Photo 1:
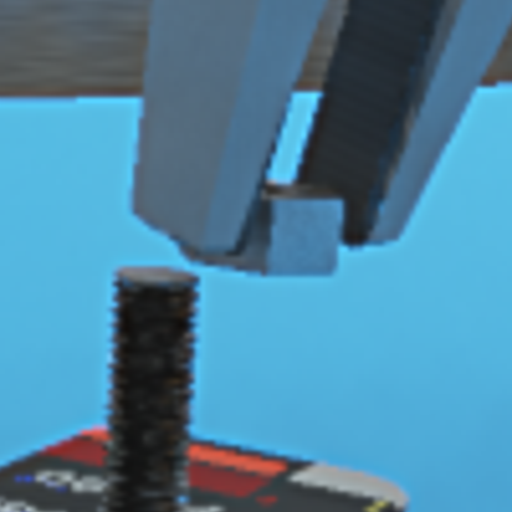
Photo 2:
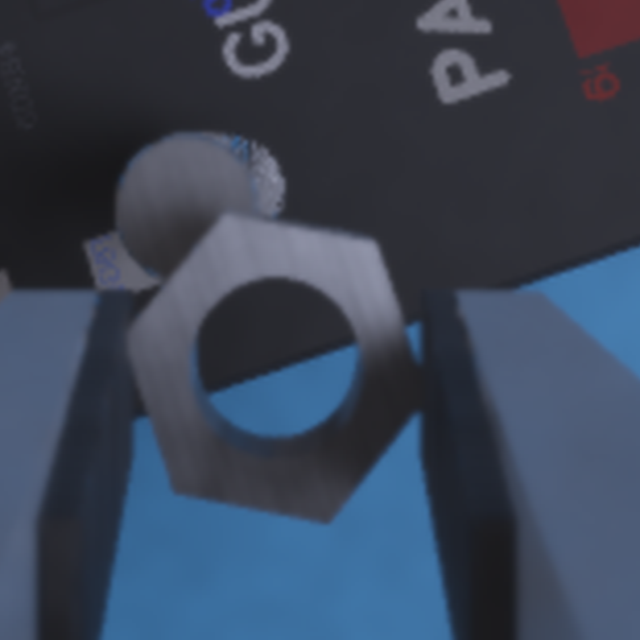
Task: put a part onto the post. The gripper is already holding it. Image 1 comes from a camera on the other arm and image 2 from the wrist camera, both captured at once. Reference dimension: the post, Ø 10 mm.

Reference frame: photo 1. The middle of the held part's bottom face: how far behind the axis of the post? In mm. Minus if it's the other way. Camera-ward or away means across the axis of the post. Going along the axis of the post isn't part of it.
-1

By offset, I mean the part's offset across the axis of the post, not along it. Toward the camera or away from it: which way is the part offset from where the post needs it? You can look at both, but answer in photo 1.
Toward

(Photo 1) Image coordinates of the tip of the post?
(156, 273)

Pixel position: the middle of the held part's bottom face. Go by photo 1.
(253, 262)

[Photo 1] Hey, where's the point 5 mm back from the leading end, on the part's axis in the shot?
(258, 218)

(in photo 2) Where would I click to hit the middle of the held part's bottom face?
(276, 350)

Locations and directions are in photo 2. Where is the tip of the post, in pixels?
(186, 208)

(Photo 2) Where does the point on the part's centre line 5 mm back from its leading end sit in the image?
(276, 359)

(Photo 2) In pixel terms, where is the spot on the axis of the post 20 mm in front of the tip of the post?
(152, 221)

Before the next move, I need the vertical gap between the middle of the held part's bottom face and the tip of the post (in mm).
2

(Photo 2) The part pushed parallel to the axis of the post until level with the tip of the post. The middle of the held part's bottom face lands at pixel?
(278, 346)

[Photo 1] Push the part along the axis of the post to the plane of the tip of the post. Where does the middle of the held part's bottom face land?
(252, 283)

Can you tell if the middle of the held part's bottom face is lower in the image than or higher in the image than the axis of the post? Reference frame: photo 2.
Lower

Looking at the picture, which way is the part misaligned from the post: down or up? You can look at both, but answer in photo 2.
Down
